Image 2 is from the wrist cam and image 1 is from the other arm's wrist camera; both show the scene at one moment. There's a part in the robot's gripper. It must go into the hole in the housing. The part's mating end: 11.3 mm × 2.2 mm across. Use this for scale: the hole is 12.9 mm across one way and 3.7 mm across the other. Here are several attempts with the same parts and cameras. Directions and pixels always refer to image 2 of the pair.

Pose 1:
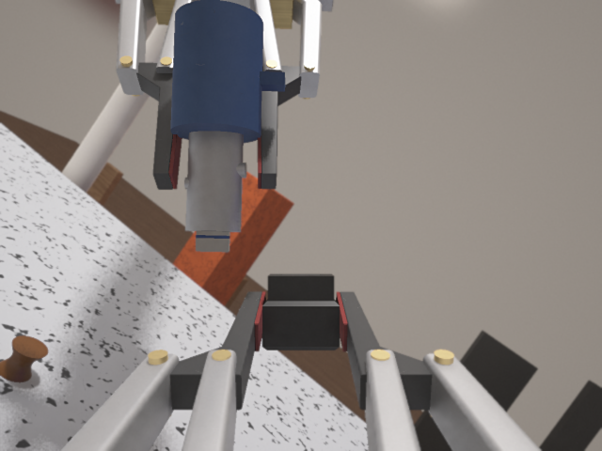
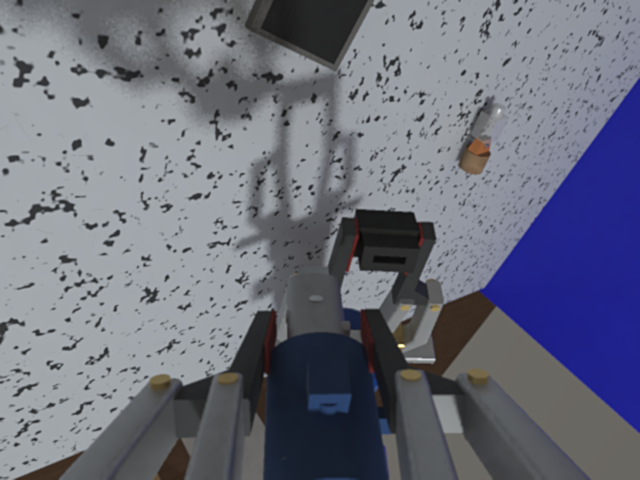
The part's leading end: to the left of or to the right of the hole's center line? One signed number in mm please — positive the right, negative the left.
-29.5
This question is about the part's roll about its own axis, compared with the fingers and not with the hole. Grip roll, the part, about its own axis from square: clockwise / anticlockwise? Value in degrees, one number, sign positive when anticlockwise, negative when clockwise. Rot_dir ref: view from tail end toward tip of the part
-5
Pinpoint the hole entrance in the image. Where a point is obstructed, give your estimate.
(389, 260)

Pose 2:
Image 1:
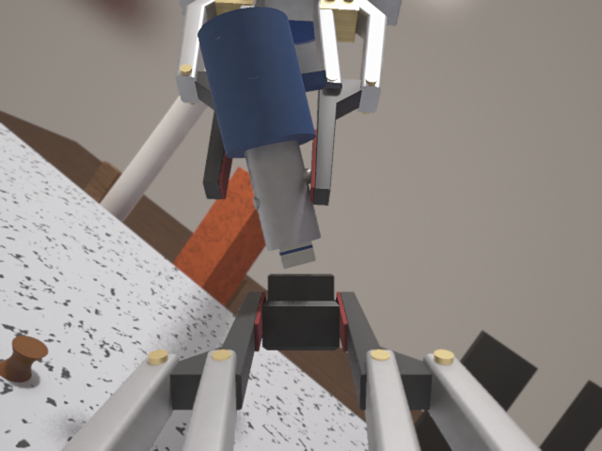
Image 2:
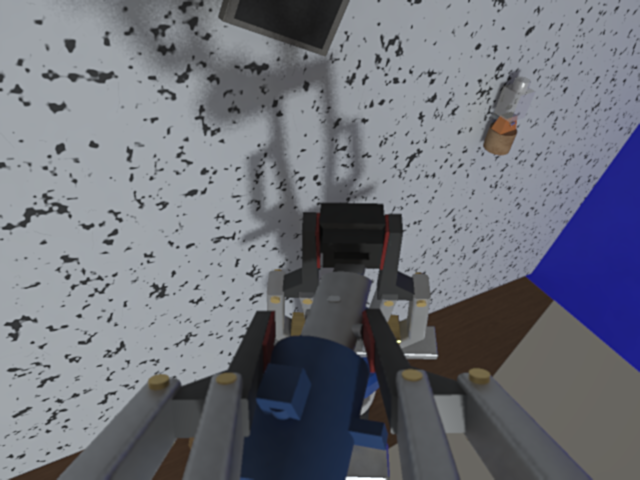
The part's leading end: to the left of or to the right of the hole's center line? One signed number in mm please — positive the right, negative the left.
-0.5
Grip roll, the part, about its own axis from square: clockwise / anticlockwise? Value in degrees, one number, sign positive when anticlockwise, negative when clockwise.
+14
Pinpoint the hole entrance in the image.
(351, 256)

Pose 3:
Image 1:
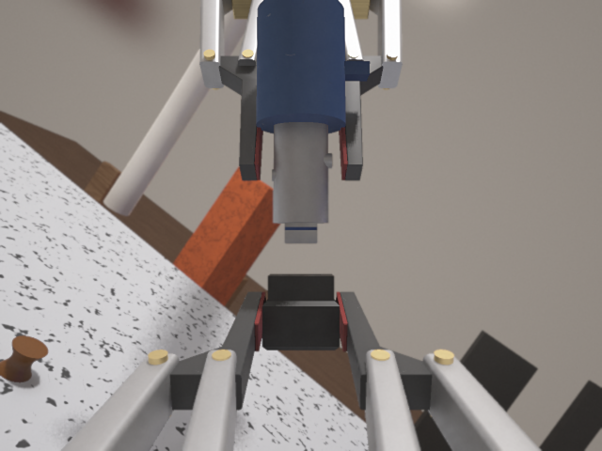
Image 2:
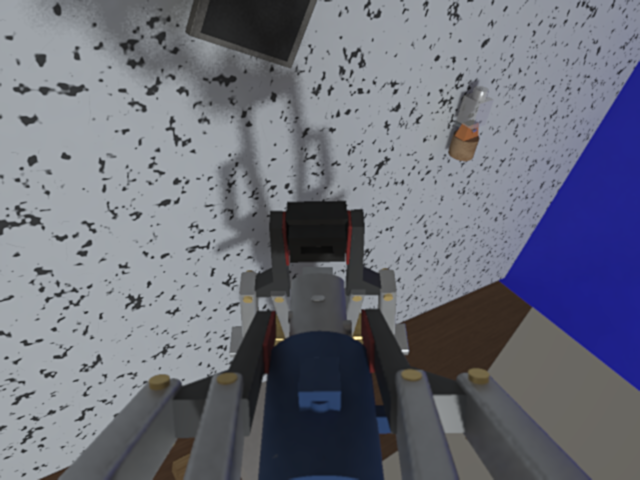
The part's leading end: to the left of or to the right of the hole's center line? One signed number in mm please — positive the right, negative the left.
0.0
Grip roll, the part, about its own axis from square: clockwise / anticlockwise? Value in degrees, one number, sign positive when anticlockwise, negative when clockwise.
0
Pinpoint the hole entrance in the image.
(317, 250)

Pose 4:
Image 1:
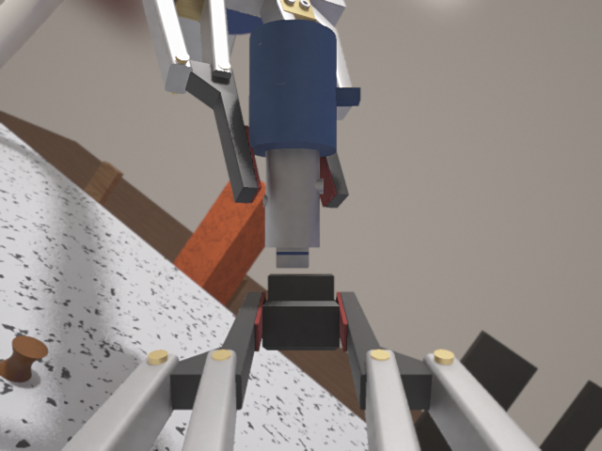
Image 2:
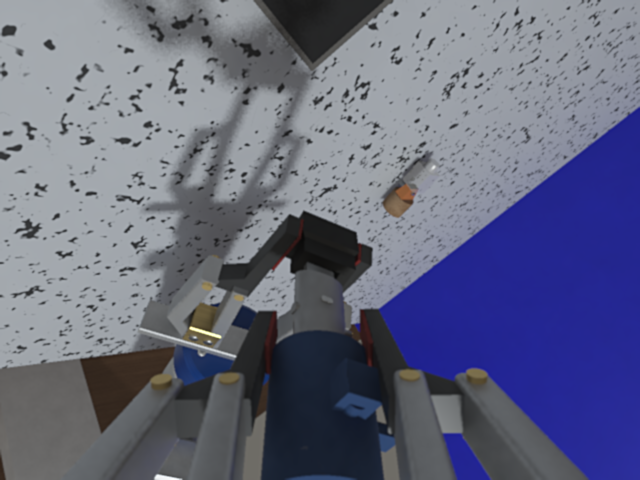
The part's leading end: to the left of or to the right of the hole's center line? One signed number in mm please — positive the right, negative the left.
-1.5
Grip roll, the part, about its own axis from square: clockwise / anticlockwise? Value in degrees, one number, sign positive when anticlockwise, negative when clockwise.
-30
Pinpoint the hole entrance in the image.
(322, 271)

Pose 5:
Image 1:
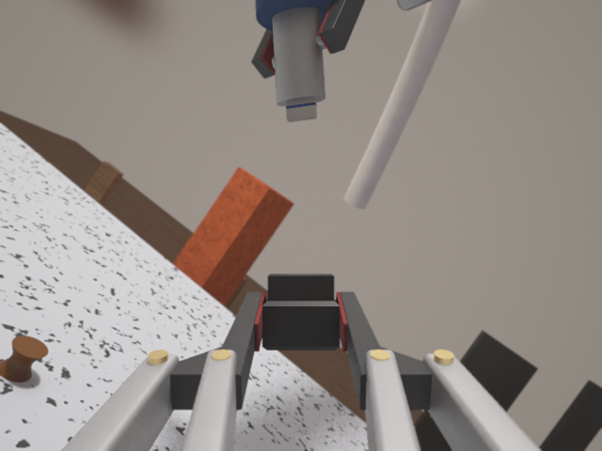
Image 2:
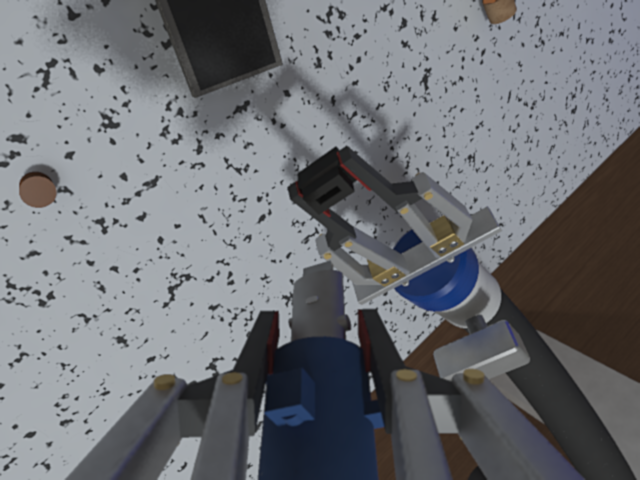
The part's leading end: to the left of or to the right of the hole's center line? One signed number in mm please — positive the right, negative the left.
-6.8
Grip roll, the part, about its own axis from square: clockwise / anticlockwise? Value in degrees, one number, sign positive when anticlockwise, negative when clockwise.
+23
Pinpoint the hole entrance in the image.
(328, 195)

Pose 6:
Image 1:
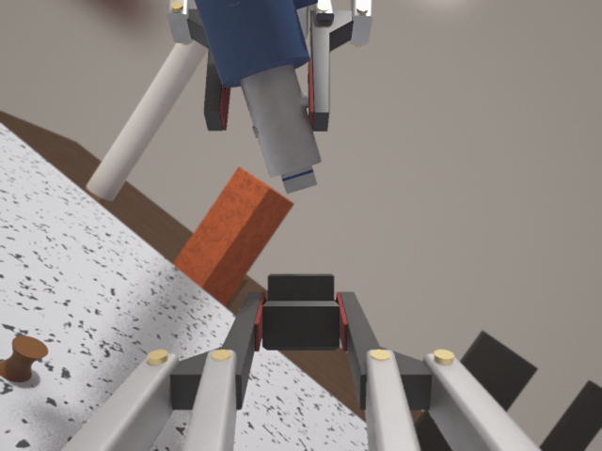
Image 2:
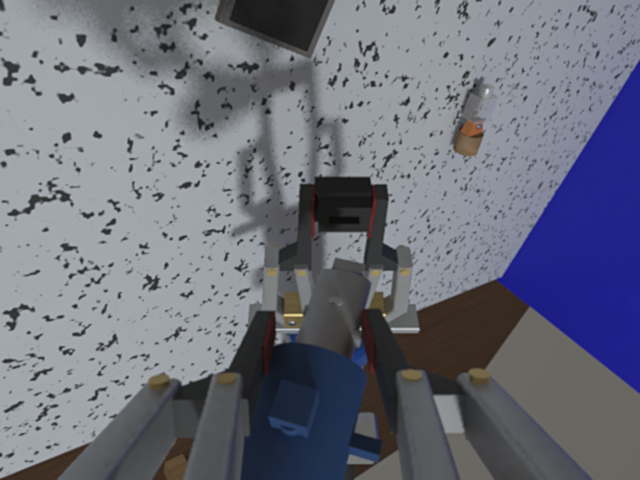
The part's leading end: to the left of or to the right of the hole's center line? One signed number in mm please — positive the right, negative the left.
+0.7
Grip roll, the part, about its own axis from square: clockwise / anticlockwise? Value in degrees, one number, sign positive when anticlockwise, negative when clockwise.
+1
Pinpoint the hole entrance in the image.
(344, 220)
